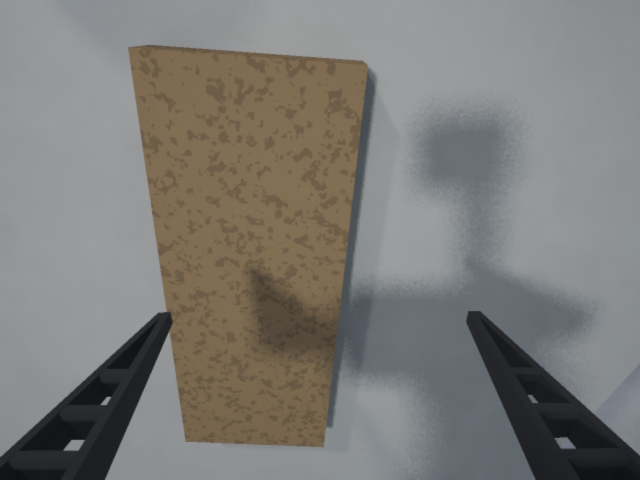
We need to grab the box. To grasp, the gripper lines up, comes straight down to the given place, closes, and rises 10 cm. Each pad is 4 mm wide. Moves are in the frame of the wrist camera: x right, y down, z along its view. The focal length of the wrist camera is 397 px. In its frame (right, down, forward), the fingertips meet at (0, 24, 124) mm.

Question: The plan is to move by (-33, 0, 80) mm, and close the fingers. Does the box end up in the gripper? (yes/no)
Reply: yes

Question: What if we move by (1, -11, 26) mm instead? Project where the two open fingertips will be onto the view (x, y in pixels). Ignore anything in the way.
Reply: (199, 275) and (442, 275)

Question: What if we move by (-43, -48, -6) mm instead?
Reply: (20, 160) and (330, 159)

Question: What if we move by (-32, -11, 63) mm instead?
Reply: (152, 268) and (348, 267)

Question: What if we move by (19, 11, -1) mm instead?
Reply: (232, 353) and (529, 352)

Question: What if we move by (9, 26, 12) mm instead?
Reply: (211, 386) and (481, 385)

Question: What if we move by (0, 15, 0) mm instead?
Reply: (171, 364) and (467, 363)
